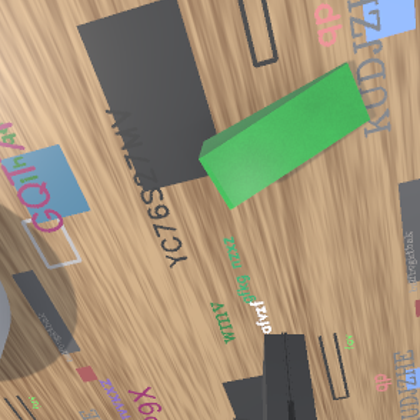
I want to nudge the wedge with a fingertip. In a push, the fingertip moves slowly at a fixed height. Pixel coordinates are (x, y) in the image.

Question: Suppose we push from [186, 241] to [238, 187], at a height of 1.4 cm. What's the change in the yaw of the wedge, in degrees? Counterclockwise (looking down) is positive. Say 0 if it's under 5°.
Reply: 0
